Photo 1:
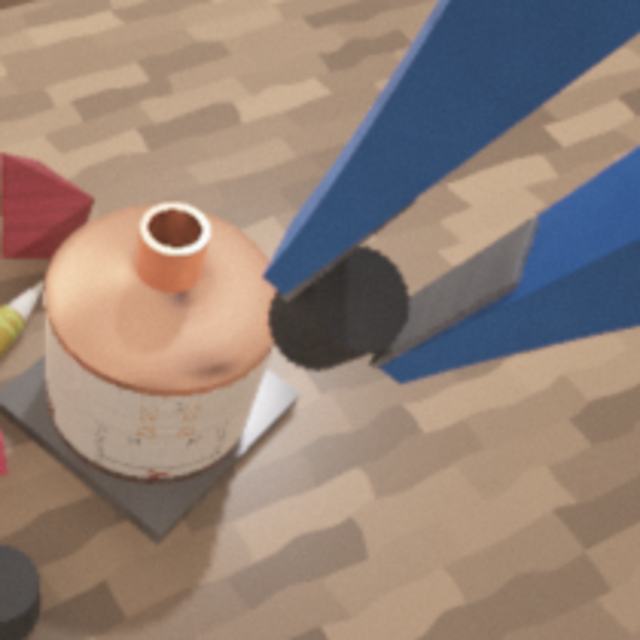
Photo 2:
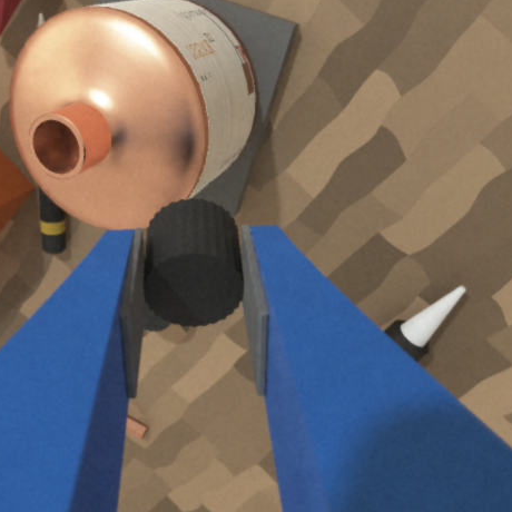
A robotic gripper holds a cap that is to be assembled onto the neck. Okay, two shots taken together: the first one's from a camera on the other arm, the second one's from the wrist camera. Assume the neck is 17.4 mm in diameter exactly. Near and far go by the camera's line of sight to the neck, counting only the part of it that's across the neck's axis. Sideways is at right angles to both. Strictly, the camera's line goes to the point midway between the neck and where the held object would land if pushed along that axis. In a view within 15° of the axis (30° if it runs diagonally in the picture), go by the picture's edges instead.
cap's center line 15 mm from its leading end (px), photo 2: [193, 278]
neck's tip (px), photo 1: [175, 228]
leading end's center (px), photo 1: [312, 322]
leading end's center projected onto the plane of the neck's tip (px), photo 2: [200, 227]
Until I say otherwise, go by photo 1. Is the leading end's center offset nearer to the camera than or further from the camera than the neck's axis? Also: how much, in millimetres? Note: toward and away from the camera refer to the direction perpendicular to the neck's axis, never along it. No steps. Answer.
nearer, 24 mm
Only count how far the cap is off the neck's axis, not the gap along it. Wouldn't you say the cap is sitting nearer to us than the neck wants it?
Yes
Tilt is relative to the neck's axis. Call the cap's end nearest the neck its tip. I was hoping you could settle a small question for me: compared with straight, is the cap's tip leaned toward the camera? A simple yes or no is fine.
No
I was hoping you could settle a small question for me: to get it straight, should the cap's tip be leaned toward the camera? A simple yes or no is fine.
Yes
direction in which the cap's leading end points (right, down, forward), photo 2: [-0.01, -0.65, 0.76]
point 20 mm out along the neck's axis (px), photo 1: [185, 162]
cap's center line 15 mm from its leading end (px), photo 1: [349, 304]
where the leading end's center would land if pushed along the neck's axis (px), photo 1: [306, 337]
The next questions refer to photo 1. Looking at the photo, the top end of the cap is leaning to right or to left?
right
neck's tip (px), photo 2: [55, 147]
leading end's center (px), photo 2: [192, 235]
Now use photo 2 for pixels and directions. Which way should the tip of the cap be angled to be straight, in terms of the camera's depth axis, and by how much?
Toward the camera, 11°
